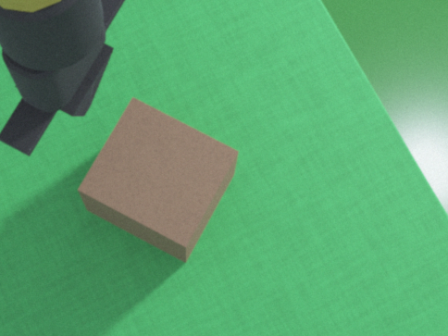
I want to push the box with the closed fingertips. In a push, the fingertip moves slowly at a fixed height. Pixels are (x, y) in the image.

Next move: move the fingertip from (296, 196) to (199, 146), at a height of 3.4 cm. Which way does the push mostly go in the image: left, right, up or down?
left

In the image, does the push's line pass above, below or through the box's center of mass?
Above it

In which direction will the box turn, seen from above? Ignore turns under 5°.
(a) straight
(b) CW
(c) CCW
c
